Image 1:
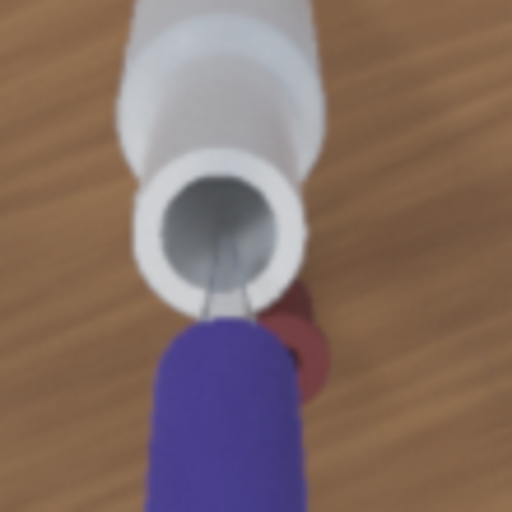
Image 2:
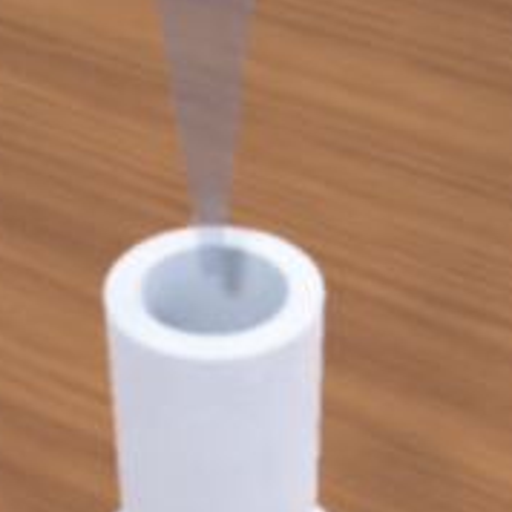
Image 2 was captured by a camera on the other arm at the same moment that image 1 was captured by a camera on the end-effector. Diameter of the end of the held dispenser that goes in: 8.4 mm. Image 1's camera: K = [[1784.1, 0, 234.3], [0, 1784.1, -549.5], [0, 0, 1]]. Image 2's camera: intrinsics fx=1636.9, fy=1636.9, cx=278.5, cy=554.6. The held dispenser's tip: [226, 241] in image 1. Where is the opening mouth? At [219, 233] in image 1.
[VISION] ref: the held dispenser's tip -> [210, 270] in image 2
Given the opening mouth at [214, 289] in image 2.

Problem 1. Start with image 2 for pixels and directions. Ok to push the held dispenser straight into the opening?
Yes. It's lined up and straight, so guide it straight in.
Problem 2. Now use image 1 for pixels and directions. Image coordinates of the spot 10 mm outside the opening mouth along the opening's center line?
[218, 273]
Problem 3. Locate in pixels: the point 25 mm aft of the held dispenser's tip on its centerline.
[226, 353]
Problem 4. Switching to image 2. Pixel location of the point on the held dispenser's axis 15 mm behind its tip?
[206, 119]
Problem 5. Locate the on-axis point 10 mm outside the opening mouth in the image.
[211, 193]
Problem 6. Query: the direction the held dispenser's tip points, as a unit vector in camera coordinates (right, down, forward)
[-0.01, 0.70, 0.71]
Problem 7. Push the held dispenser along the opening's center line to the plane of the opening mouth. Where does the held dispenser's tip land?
[211, 283]
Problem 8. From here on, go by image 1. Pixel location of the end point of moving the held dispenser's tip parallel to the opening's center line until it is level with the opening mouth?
[226, 235]
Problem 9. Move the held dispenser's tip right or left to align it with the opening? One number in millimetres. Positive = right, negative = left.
-1
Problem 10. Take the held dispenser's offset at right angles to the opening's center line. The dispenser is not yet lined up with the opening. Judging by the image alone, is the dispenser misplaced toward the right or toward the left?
Toward the right
